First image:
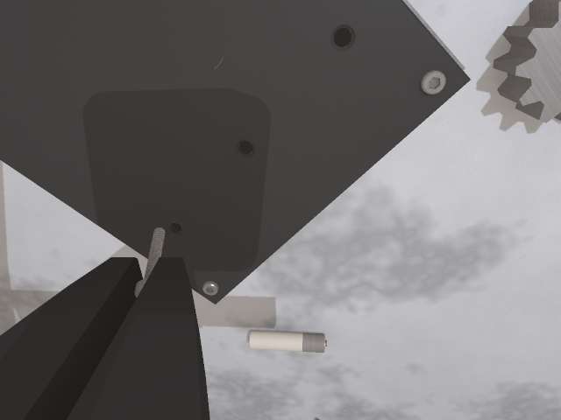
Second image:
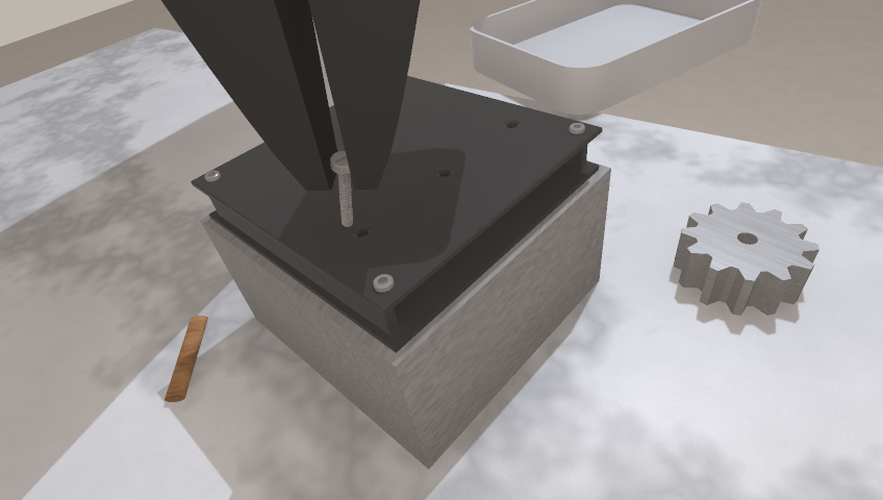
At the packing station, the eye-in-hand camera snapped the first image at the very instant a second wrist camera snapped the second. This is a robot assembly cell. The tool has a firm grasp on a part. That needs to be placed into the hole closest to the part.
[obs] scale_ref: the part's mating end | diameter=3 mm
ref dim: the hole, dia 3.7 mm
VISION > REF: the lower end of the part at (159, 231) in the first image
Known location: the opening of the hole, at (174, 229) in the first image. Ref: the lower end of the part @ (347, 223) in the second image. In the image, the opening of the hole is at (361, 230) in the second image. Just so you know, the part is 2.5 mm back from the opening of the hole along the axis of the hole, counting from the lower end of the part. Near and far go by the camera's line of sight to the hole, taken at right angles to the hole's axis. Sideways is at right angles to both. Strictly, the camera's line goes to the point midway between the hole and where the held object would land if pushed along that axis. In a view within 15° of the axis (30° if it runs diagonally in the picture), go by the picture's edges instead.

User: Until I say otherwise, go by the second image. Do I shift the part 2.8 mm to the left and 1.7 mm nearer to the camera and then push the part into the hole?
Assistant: No. That move goes the wrong way. Tilt the part's tail end 10° to the left and 13° further from the camera, pivoting on its leading end. Move the part 2.8 mm to the right and 1.7 mm nearer to the camera. Then push it straight in.
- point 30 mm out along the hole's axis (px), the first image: (123, 307)
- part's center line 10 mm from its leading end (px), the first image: (154, 257)
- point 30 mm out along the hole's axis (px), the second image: (329, 126)
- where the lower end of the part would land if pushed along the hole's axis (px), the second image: (349, 230)
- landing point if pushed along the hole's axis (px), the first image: (163, 226)
